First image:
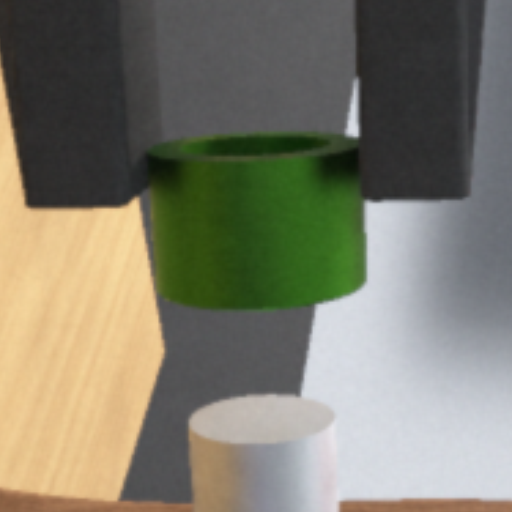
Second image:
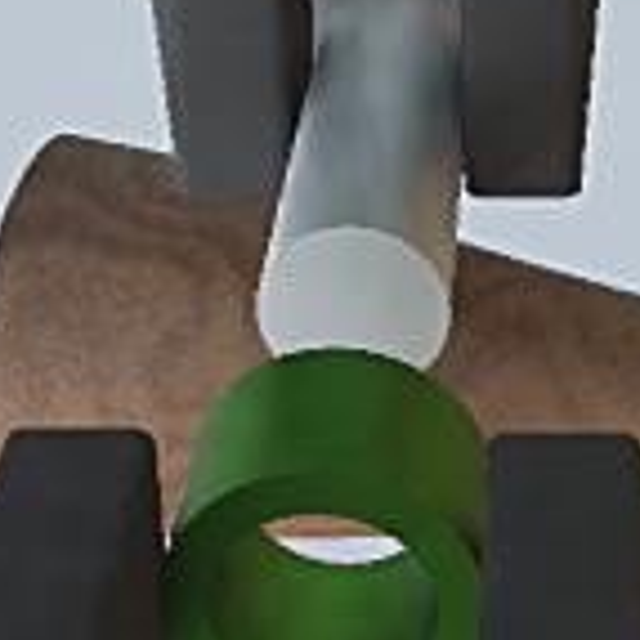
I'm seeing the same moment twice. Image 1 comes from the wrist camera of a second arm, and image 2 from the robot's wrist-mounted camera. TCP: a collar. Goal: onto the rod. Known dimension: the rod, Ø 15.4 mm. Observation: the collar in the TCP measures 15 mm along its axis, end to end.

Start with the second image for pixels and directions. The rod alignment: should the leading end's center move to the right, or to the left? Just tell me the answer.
Left
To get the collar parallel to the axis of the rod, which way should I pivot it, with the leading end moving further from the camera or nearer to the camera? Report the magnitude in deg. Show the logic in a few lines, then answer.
Leading end at [342, 475]
10 mm back along its center line: [329, 563]
If it were straight, that would be at [328, 564]
The difference has a component of 0.9 px nearer to the camera
At about 11.66 px/mm, that's 0.9 / 11.66 = 0.1 mm
Its rear end leans asin(0.1 / 10) = 1° that way, so its leading end points further from the camera
=> Nearer, 1°
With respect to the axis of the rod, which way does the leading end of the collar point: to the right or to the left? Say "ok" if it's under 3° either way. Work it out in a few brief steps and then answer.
Leading end at [342, 475]
10 mm back along its center line: [329, 563]
If it were straight, that would be at [328, 564]
The difference has a component of 0.8 px to the right
At about 14.31 px/mm, that's 0.8 / 14.31 = 0.1 mm
Its rear end leans asin(0.1 / 10) = 1° that way, so its leading end points to the left
=> ok
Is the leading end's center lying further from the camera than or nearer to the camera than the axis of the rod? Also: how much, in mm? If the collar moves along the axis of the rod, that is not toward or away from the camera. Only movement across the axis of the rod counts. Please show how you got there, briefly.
The second image: leading end at [342, 475], rod at [352, 311]
The first image: leading end at [262, 284], rod at [262, 418]
Let g be the gap along the axis, d the offset away from the second image's camera, and s the offset to the right in the second image
s ≈ 1.2 mm
In the second image it looks 11.9 mm out along the axis: 0.54 g + 0.84 d - 0.01 s = 11.9
In the first image it looks 14.2 mm out along the axis: 0.94 g + 0.32 d + 0.1 s = 14.2
Solving: g = 13.0 mm, d = 5.8 mm
=> Further, 5.8 mm
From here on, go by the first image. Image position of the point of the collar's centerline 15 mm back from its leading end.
[255, 145]
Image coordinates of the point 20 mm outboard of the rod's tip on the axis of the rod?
[254, 230]
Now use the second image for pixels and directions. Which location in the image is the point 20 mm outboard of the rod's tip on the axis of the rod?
[326, 467]
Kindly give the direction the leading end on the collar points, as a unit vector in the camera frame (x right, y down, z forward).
[0.06, -0.34, 0.94]
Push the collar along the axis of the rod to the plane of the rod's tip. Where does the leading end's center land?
[357, 374]
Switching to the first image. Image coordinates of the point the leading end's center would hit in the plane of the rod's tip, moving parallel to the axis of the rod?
[266, 400]
